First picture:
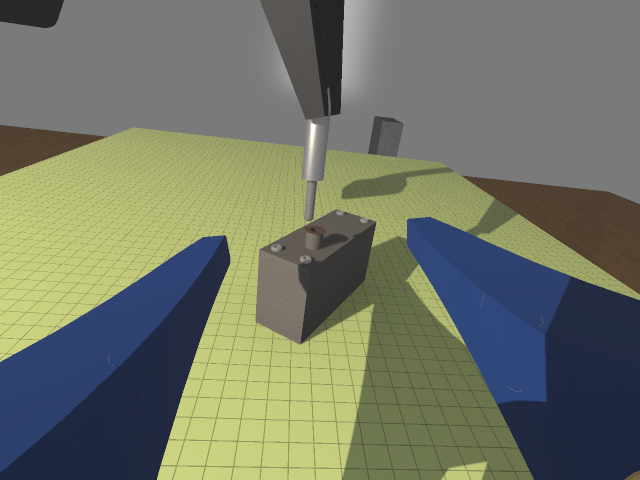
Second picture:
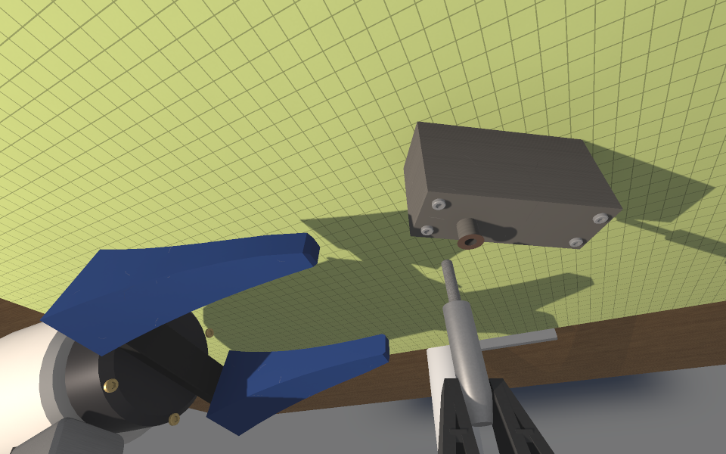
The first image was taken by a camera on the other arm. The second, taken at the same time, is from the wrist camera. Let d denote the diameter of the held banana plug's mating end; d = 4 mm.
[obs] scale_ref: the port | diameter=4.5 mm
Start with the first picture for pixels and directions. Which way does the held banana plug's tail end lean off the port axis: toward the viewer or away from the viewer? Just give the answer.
Away
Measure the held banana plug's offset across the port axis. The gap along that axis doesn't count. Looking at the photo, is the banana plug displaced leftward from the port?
Yes
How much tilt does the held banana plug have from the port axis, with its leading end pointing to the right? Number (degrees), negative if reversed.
1
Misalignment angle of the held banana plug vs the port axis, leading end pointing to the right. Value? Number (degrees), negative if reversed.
1
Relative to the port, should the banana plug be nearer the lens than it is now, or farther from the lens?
Farther
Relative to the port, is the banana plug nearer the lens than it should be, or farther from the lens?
Nearer
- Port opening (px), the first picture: (315, 230)
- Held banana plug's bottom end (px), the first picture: (308, 219)
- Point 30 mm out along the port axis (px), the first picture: (323, 166)
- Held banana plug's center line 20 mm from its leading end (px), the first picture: (312, 173)
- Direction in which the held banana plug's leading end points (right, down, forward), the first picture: [-0.10, 0.91, 0.39]
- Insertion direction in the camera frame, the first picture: [-0.12, 0.90, 0.43]
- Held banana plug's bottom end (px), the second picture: (446, 261)
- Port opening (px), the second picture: (470, 242)
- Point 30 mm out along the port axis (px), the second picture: (487, 317)
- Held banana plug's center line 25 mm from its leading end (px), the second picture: (460, 326)
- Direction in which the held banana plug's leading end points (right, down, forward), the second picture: [-0.03, -0.77, 0.64]
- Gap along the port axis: 0.85 cm
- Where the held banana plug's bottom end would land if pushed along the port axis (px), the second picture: (443, 242)
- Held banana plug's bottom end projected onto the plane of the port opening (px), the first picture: (306, 237)
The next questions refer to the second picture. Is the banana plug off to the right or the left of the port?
It's off to the left.
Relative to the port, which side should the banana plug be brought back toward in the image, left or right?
Right
